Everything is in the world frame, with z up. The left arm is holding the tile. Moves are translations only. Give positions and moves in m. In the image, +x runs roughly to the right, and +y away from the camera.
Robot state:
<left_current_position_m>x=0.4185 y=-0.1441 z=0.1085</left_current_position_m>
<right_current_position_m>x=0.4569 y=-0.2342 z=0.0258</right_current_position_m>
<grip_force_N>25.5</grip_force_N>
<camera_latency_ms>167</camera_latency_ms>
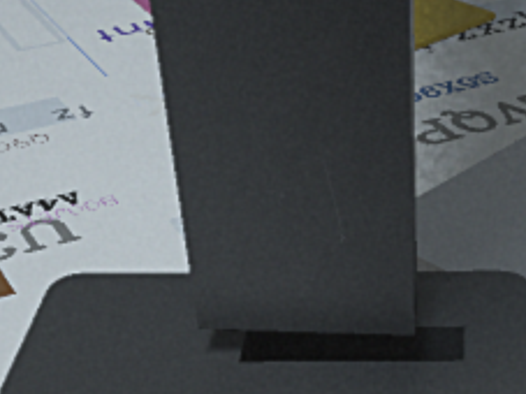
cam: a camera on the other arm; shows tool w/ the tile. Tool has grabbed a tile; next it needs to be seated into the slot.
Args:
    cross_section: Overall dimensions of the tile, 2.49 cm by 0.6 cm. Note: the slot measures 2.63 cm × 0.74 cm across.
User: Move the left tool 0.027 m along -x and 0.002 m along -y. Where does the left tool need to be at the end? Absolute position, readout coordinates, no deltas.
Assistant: x=0.3915 y=-0.1461 z=0.1085
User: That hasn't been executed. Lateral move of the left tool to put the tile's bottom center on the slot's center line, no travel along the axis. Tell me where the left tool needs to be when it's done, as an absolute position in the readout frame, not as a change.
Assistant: x=0.4234 y=-0.1443 z=0.1085
